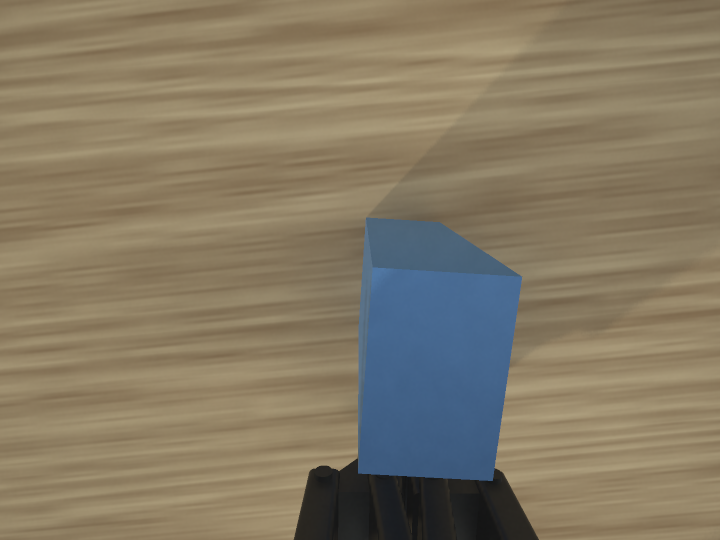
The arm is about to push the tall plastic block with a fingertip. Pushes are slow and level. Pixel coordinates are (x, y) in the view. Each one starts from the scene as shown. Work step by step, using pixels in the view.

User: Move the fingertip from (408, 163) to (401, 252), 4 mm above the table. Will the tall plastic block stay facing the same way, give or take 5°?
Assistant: Center of mass: (410, 310)
The line of the push goes through the center of mass.
That leaves almost no lever to turn it.
Answer: Yes

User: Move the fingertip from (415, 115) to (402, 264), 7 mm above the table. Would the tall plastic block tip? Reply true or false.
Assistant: Center of mass: (410, 310)
The push is 7 mm up, and the edge of the base is 19 mm past the center of mass.
Tipping takes table friction over about 2.7, and most tables have less.
Answer: false
